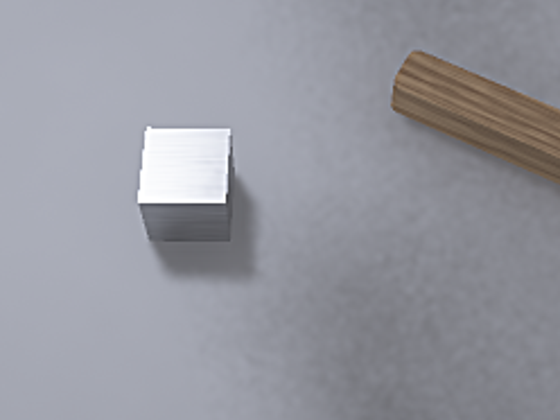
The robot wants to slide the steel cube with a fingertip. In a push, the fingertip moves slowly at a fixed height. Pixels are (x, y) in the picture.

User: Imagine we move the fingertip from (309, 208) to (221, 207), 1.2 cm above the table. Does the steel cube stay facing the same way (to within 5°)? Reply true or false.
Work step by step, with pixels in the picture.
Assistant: In the picture, it goes mostly left.
The center of mass is at (189, 185). Projected to the push's height, it's at (190, 190).
The push's line passes below the center of mass.
Pushing left, below the center of mass, turns it clockwise.
Answer: false
